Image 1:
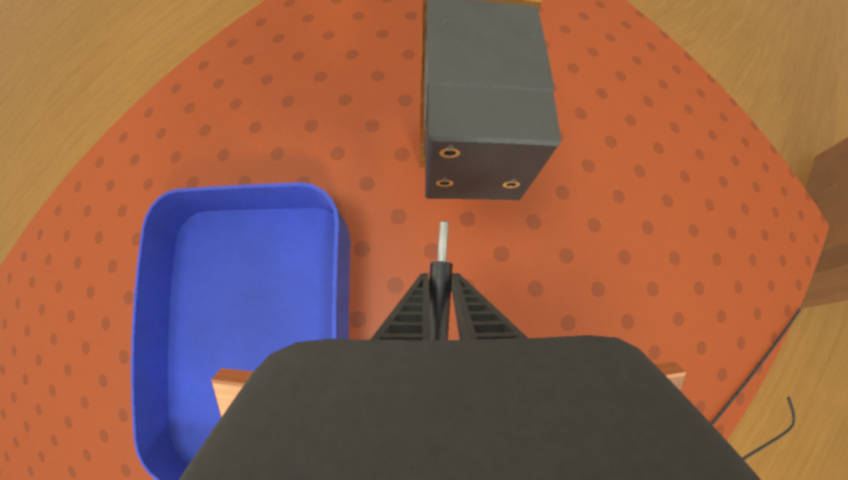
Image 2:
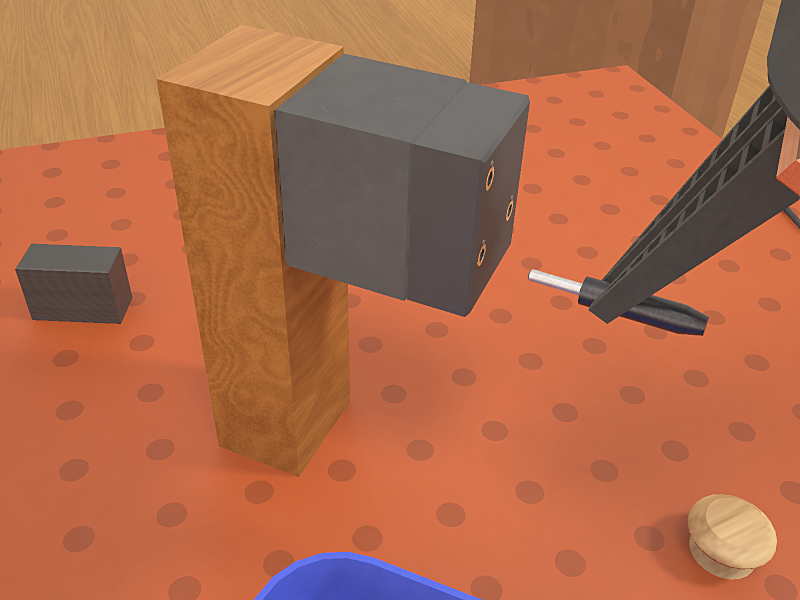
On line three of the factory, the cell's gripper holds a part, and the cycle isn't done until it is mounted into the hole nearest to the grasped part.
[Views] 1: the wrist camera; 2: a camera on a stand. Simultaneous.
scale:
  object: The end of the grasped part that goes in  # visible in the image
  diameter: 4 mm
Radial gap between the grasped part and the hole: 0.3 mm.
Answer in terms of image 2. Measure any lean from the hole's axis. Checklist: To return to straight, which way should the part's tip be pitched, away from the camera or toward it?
The tip should be pitched 5° toward the camera.
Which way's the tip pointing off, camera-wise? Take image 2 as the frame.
Away from the camera.
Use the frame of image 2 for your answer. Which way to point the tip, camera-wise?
Toward the camera.
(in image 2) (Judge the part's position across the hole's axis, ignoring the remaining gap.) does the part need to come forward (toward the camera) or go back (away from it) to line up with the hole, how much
forward, 1.3 mm
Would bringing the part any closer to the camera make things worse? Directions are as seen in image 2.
No
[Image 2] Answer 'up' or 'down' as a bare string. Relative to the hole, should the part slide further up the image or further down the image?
up
